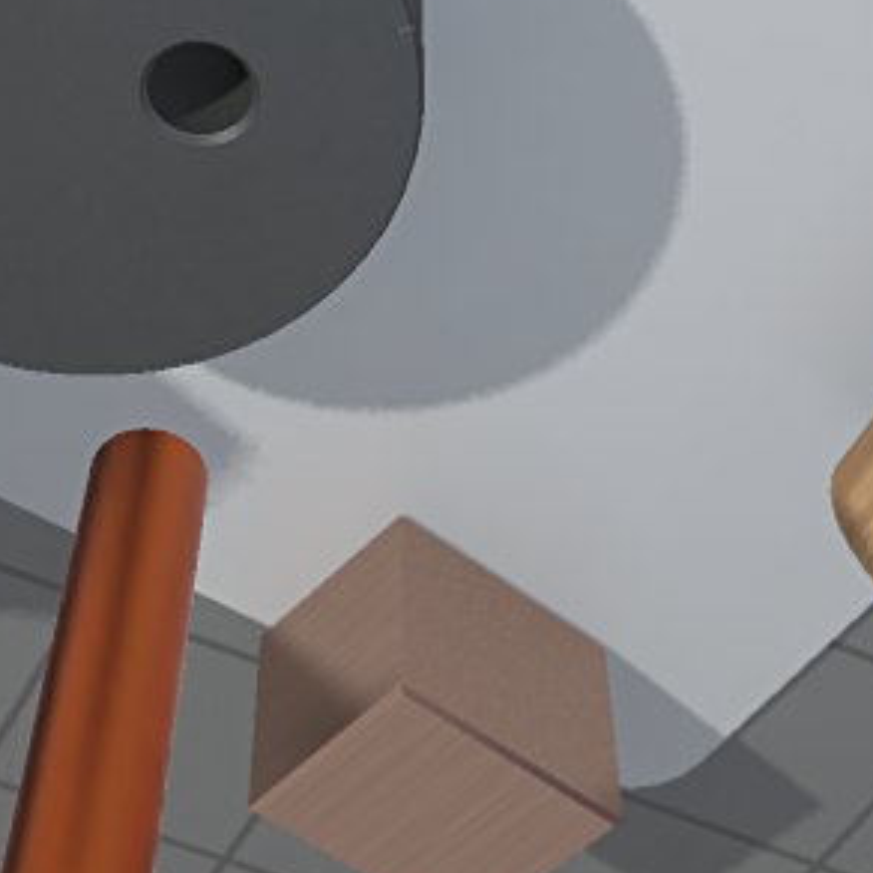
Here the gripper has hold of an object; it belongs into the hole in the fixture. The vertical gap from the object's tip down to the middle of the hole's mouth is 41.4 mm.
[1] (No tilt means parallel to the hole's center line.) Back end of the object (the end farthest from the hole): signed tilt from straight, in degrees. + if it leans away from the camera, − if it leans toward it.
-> -5.6°
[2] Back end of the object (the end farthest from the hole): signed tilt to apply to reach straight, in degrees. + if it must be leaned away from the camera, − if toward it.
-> 5.6°
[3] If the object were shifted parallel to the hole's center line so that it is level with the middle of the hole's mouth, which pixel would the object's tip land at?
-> (202, 94)
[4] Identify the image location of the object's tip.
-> (149, 478)
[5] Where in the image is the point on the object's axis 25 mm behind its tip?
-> (92, 792)
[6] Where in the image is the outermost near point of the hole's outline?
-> (206, 47)
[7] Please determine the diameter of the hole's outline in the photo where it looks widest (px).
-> 107 px
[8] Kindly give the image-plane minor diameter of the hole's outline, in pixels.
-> 91 px
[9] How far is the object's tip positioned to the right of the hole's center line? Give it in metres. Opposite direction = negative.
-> 0.000
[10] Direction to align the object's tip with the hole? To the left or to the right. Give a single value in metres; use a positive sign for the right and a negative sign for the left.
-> 0.000
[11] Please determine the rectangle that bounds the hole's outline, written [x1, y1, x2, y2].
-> [146, 47, 252, 138]
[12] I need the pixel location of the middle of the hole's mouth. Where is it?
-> (199, 93)
